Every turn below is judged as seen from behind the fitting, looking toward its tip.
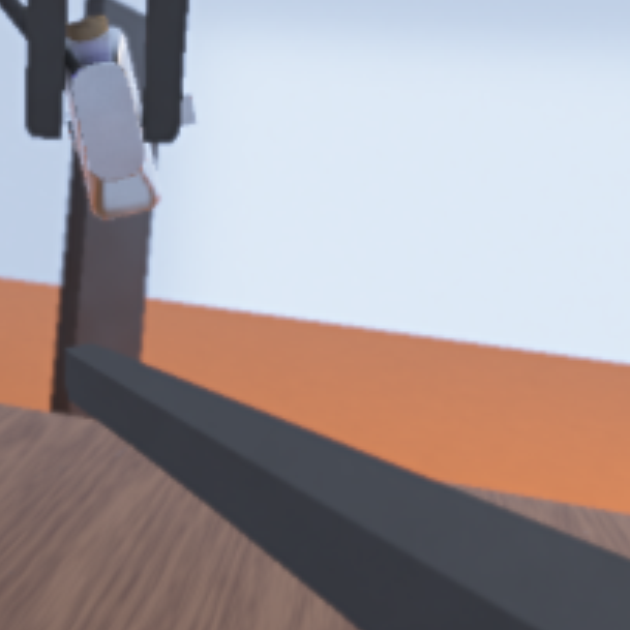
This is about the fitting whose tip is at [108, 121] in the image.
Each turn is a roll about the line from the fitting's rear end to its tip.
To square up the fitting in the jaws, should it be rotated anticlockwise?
Yes
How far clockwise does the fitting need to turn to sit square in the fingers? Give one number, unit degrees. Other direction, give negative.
-15
